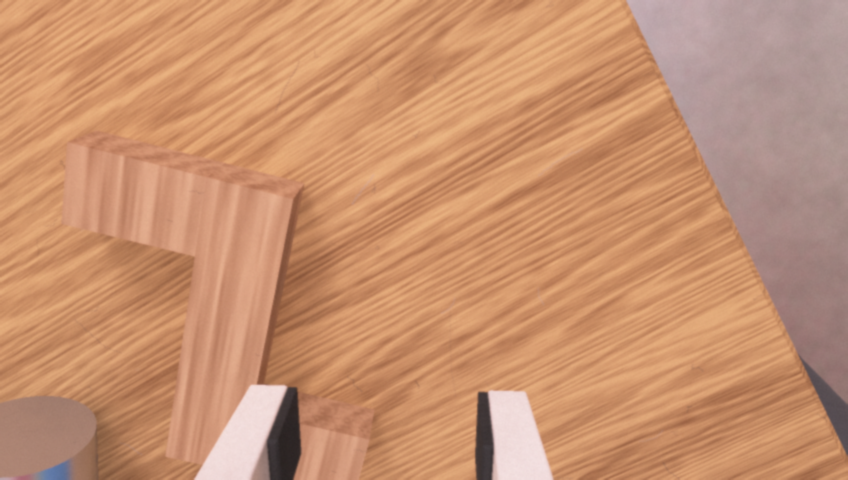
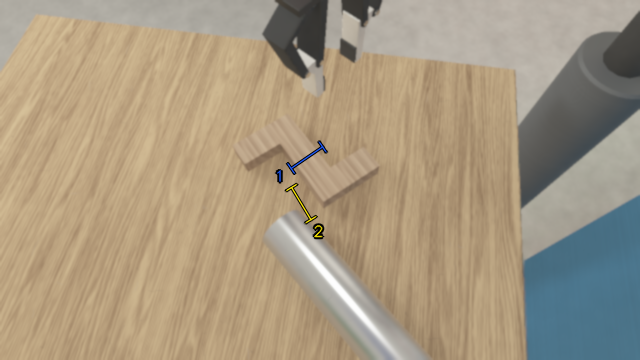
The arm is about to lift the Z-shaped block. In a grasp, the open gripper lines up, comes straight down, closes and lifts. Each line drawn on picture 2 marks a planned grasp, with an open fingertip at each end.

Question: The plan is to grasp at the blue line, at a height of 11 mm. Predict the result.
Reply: It's held firmly, and lifts cleanly.

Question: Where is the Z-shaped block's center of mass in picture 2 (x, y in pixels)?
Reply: [305, 159]
